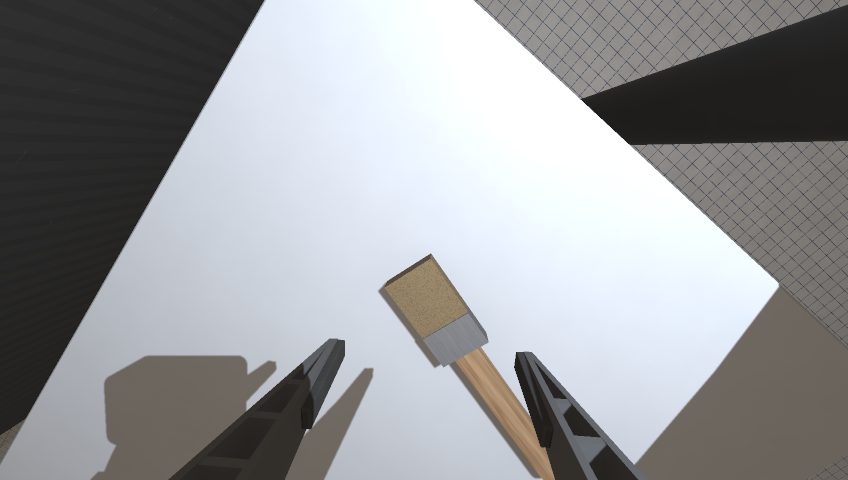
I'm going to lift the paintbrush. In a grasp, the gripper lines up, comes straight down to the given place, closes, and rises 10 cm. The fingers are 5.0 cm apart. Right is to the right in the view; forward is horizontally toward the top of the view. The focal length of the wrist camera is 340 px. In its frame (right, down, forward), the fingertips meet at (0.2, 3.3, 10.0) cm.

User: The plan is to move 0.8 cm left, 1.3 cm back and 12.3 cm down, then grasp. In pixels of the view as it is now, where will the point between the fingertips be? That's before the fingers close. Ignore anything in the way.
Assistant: (423, 260)

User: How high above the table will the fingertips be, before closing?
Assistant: 0.9 cm

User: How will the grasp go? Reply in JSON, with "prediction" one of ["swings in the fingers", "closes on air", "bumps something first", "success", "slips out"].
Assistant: {"prediction": "slips out"}
